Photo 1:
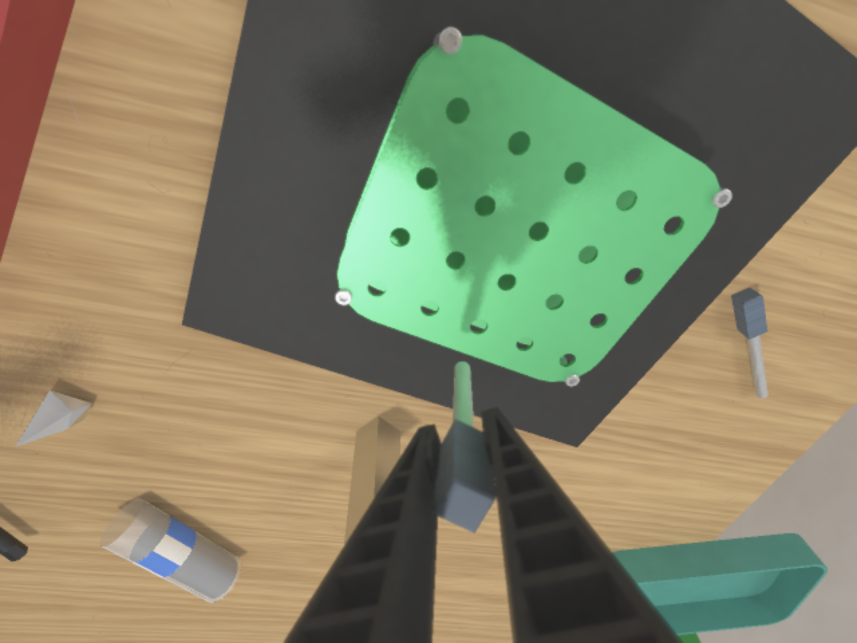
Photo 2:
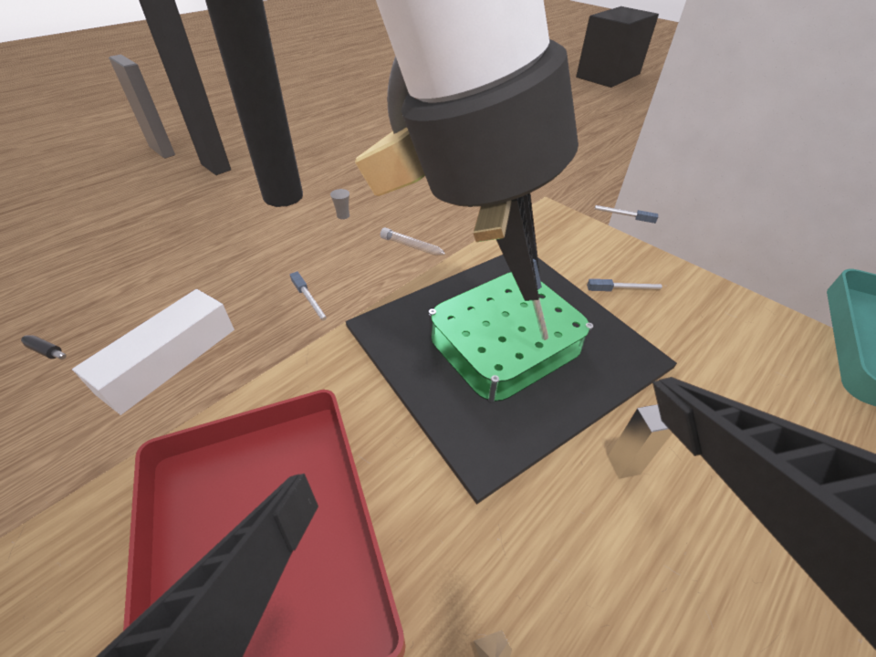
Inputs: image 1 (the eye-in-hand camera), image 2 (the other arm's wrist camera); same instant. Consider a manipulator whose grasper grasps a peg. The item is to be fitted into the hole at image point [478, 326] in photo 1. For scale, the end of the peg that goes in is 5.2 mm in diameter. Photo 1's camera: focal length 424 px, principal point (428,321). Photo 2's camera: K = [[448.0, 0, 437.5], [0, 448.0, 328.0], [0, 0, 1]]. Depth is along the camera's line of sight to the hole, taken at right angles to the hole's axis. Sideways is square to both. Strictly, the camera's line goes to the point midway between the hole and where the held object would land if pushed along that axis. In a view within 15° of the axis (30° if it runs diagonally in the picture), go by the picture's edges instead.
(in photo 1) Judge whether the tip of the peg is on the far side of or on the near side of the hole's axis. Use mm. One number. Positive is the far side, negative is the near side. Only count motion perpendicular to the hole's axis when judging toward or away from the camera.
2.2
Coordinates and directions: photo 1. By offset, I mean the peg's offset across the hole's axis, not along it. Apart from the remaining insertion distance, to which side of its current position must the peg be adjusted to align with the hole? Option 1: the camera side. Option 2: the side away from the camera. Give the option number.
1
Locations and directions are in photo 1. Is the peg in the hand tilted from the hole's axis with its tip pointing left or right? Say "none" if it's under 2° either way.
Right
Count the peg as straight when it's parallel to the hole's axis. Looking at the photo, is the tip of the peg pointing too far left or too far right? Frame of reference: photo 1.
It's pointing too far right.
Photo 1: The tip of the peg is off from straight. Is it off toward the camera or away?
away
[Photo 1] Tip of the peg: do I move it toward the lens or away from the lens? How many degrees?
Toward the lens, 20.2°
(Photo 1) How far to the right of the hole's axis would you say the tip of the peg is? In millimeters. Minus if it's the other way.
-9.0
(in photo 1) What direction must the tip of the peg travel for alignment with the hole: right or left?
Right
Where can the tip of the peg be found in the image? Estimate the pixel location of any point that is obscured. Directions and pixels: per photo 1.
(462,368)
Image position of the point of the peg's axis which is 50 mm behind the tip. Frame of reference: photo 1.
(463,447)
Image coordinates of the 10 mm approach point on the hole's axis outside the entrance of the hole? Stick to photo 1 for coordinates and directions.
(483,342)
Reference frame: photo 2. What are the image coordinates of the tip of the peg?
(545,338)
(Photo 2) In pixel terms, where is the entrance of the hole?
(539,345)
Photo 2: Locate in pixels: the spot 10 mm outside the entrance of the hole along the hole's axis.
(541,336)
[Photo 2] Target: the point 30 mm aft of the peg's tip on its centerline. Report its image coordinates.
(537,307)
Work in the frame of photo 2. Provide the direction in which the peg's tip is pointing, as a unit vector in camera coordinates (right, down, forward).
[0.32, 0.69, 0.65]
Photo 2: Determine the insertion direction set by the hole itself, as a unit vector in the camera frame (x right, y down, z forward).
[-0.02, 0.69, 0.73]
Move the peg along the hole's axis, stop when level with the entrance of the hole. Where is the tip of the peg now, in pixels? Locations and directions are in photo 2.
(540,354)
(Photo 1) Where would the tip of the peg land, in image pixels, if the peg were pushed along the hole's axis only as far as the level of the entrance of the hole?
(456,337)
